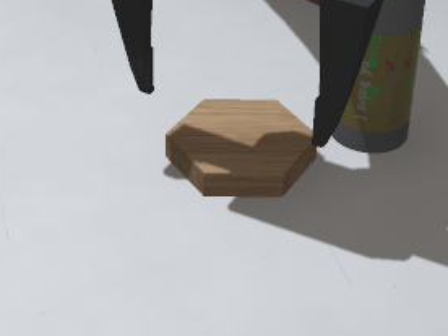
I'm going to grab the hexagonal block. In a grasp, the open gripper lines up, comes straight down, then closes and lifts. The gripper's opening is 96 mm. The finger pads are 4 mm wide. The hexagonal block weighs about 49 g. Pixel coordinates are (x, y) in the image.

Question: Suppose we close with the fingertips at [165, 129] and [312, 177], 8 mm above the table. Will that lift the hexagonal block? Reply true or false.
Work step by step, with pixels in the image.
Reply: Way in: clear.
The fingers overlap it by 9 mm from their tips.
Width at the pads: 75 mm
Once gripped, the pads press on it head-on.
Weight: about 49 g
Center of mass: [241, 146], 7 mm horizontally from the middle of where it's gripped
The pads can hold that.
Answer: true
